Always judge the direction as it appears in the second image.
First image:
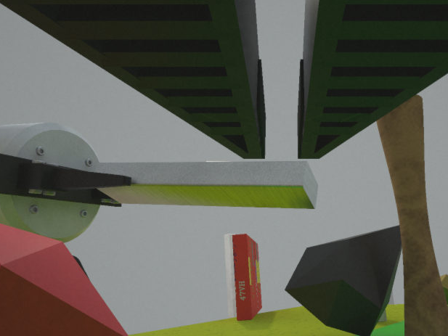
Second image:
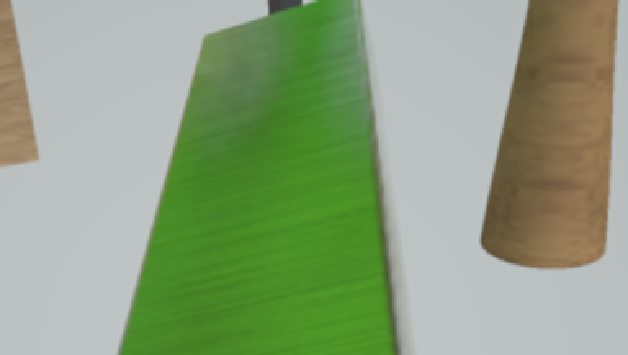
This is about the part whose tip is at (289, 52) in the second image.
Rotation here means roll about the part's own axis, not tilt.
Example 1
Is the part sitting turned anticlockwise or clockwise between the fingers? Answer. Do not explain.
anticlockwise
